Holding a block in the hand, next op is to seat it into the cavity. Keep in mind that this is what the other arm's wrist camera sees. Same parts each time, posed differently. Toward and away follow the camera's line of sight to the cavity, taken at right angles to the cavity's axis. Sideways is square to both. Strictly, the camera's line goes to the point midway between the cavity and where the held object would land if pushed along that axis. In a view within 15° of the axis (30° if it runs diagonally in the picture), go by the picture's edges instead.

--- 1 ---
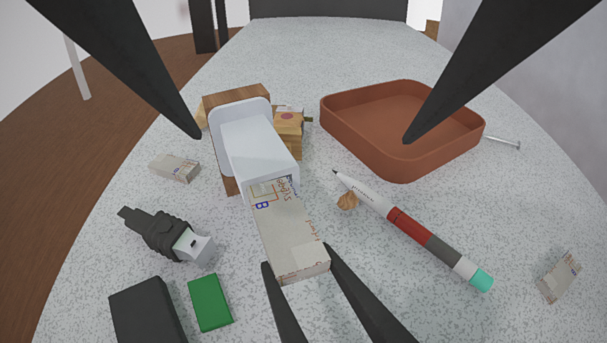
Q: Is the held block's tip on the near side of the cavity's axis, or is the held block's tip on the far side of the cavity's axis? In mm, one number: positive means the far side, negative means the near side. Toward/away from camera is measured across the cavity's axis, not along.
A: -2
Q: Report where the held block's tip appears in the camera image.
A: [268, 188]
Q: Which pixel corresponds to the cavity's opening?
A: [272, 187]
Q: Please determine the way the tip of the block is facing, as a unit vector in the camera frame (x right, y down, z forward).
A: [-0.35, -0.61, 0.71]
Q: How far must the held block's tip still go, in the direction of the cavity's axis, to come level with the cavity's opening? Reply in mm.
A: 1 mm

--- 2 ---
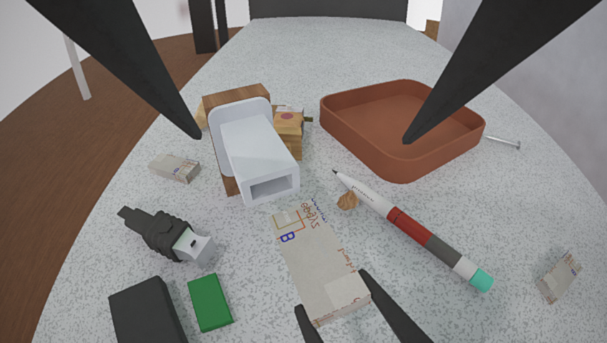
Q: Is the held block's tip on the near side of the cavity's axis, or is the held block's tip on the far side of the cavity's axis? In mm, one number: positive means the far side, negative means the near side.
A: -1
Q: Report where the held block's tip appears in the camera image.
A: [293, 214]
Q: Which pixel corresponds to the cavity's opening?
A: [272, 187]
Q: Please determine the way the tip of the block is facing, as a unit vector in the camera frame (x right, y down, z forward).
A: [-0.35, -0.56, 0.75]
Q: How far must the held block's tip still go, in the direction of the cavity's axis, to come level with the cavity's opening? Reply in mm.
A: 21 mm

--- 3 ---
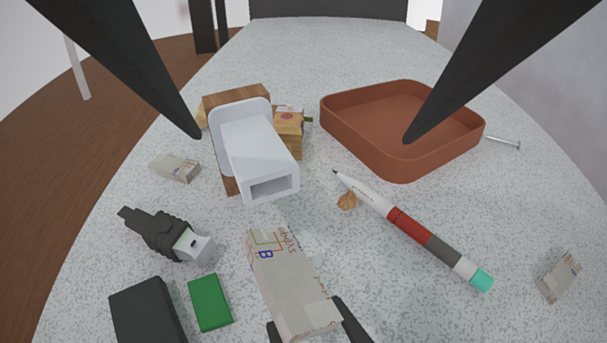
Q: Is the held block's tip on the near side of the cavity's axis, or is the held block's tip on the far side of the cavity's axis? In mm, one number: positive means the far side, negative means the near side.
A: 3
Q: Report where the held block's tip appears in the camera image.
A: [265, 234]
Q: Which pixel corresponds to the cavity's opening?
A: [272, 187]
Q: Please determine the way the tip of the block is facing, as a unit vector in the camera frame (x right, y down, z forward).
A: [-0.42, -0.58, 0.70]
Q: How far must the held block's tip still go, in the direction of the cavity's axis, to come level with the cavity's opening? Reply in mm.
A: 21 mm

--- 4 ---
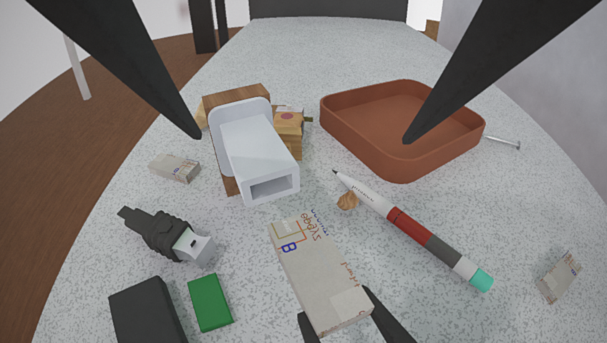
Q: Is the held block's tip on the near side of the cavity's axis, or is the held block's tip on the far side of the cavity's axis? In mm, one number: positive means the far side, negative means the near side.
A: 0
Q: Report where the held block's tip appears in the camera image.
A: [290, 223]
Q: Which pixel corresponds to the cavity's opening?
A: [272, 187]
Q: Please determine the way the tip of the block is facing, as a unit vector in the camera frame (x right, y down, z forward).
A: [-0.40, -0.60, 0.70]
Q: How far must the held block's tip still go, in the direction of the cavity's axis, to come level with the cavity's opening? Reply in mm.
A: 24 mm

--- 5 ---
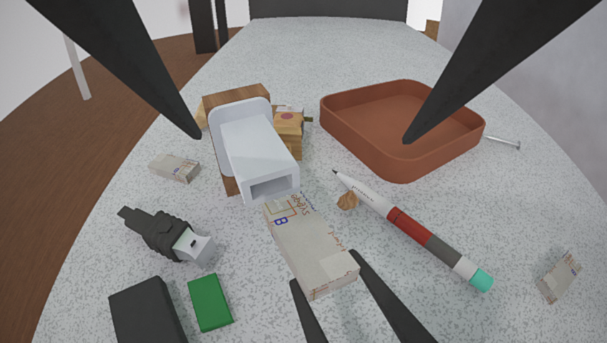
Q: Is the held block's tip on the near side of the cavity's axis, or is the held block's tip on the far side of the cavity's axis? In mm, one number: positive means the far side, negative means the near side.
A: 4
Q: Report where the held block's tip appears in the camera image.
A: [282, 204]
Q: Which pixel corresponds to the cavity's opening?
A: [272, 187]
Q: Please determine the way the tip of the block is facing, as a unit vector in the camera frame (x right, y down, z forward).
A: [-0.44, -0.53, 0.73]
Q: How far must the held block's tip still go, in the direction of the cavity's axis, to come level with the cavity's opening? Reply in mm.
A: 9 mm

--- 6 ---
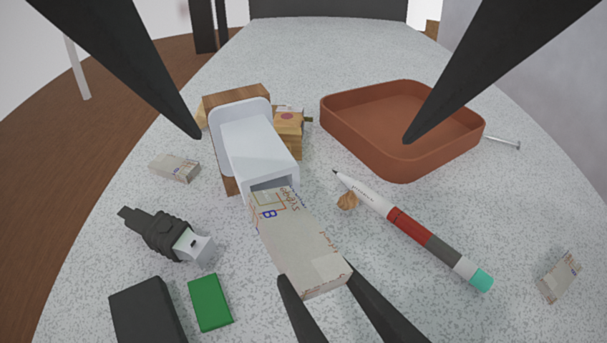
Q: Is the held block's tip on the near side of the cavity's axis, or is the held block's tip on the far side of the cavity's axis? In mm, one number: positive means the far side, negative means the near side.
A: -6
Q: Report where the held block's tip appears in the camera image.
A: [268, 196]
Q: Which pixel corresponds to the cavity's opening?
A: [272, 187]
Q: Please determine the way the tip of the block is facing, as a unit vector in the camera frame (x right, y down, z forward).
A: [-0.47, -0.59, 0.65]
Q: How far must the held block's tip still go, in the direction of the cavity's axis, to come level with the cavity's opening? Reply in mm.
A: 10 mm

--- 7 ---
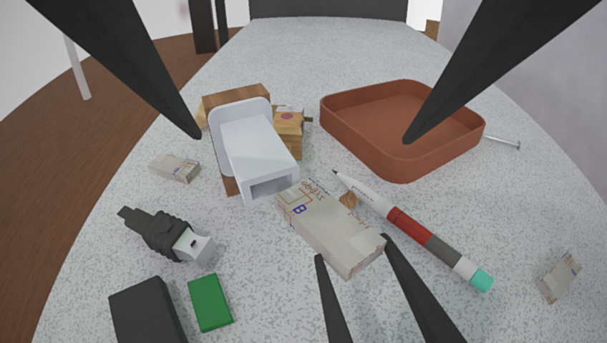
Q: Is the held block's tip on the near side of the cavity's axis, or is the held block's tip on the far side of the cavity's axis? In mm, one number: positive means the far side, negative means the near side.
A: 3
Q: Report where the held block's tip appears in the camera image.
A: [292, 193]
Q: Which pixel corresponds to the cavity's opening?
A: [272, 187]
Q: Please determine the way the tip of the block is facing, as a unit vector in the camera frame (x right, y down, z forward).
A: [-0.61, -0.50, 0.62]
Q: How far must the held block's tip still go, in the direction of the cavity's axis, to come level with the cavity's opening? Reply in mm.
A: 7 mm

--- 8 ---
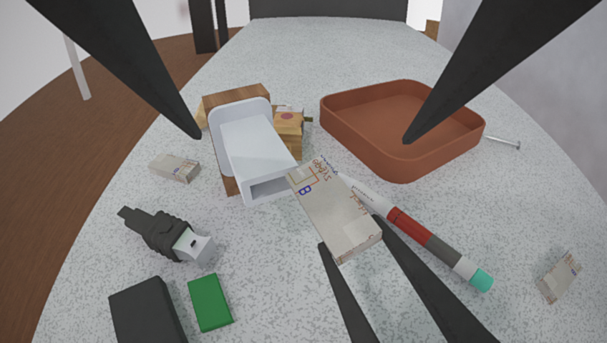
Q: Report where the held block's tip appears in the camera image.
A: [305, 170]
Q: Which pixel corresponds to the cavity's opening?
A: [272, 187]
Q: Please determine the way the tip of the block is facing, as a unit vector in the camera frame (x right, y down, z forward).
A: [-0.43, -0.63, 0.65]
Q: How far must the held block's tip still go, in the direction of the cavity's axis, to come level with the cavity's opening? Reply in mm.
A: 1 mm
